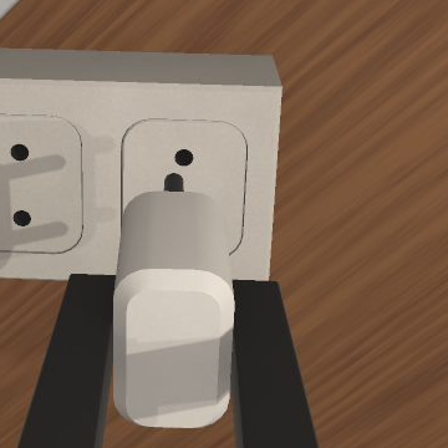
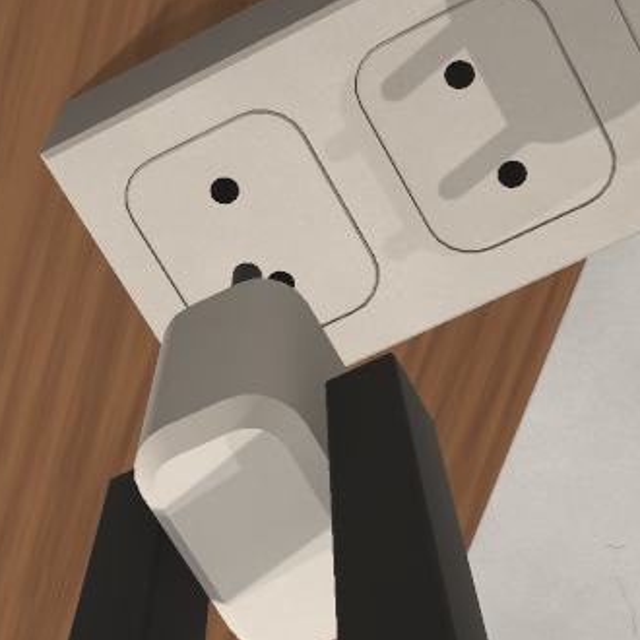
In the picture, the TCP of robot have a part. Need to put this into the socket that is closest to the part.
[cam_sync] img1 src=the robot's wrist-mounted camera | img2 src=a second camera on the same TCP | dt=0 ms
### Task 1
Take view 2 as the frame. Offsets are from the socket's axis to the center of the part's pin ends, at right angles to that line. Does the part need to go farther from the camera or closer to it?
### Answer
Closer to the camera, by 3.2 mm.
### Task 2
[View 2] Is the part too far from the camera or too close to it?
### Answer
Too far from the camera, by 3.2 mm.
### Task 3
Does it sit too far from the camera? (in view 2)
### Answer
Yes.
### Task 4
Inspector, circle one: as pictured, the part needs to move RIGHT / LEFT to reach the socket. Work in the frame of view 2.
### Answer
Left
